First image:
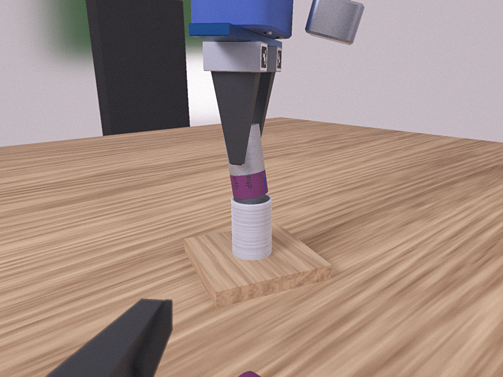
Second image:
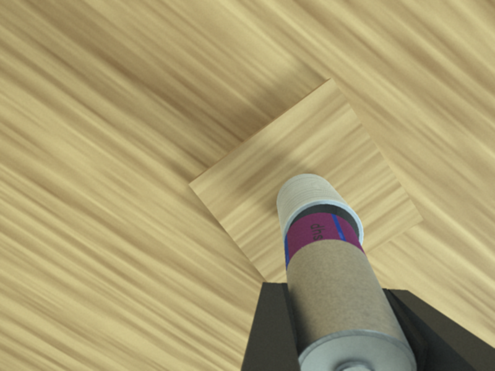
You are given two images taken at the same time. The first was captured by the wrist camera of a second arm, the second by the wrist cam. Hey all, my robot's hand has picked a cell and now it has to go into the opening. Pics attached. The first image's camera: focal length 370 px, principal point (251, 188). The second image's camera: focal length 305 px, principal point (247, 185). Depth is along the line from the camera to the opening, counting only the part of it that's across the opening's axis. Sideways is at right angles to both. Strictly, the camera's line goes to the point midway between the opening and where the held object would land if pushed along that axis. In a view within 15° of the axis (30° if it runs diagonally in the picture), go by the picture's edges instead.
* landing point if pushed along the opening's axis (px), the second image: (318, 240)
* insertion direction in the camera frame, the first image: [0.01, 0.96, 0.29]
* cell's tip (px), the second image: (319, 243)

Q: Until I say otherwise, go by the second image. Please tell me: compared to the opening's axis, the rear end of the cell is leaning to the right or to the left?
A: left
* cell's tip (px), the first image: (250, 193)
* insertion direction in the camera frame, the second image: [0.04, -0.26, 0.97]
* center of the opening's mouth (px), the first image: (251, 198)
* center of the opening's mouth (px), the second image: (322, 237)

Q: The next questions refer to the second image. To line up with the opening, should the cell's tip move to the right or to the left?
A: right
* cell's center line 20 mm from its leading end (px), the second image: (329, 280)
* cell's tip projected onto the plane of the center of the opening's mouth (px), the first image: (250, 197)
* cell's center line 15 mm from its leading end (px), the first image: (247, 174)

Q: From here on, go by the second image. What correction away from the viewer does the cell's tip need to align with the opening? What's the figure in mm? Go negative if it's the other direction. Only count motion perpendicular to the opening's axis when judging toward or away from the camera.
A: 0

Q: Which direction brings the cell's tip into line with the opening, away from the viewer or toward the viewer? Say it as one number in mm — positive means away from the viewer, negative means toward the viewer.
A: 0

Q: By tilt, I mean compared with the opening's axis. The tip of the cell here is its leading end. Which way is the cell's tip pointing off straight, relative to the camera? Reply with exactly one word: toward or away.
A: toward

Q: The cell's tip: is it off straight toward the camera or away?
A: Toward, by 7°.
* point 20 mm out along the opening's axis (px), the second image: (335, 265)
